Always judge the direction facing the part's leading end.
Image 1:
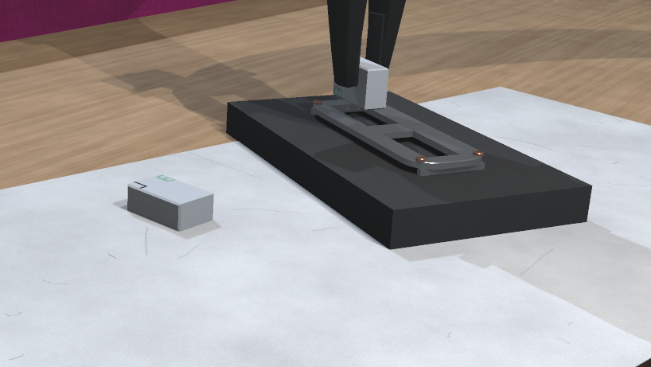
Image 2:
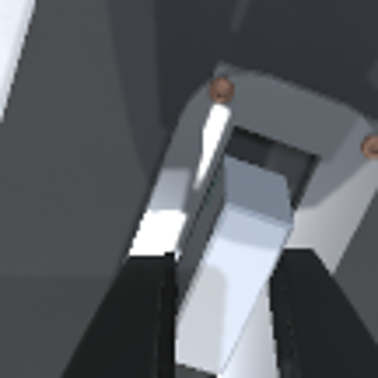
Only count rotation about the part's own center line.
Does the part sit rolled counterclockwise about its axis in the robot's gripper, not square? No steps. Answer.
Yes
